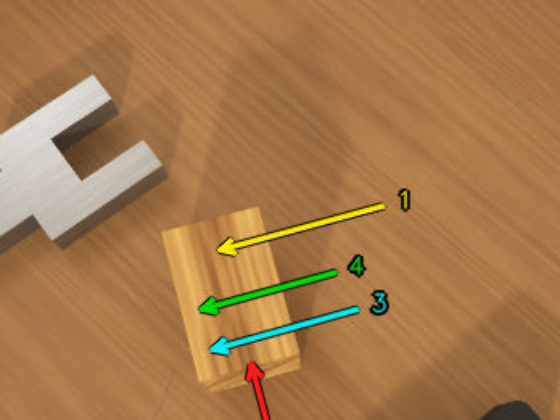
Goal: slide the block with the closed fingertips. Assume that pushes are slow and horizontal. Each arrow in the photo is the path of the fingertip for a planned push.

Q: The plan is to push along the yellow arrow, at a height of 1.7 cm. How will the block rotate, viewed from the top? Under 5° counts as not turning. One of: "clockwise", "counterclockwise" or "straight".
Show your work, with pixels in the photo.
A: The push goes from (382, 206) to (220, 249).
In the photo, it goes mostly left.
The center of mass is at (235, 304).
The push's line passes above the center of mass.
Pushing left, above the center of mass, turns it counterclockwise.
Answer: counterclockwise
